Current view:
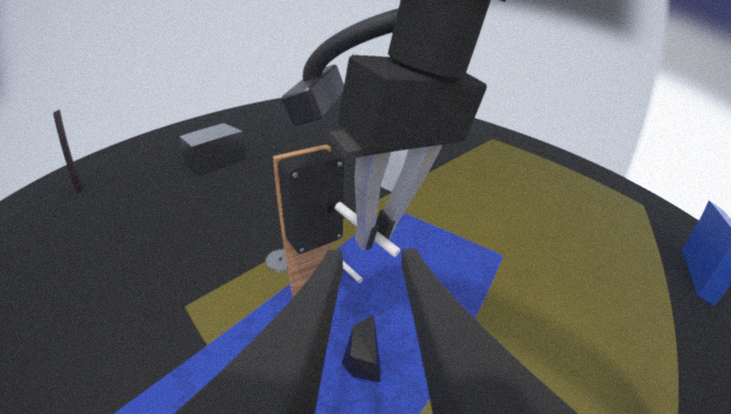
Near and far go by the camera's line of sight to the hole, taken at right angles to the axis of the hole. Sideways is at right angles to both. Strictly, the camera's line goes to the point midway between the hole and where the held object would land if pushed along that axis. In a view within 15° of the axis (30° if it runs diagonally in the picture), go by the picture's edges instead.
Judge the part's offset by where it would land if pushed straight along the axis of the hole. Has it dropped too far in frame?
No

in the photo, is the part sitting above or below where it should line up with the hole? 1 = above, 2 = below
1

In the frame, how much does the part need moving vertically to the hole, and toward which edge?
7.7 mm, toward the bottom edge

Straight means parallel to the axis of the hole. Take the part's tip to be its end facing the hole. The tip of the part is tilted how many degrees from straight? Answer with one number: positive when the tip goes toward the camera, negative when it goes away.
+14°

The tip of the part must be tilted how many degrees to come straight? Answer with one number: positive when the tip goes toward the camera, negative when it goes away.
-14°
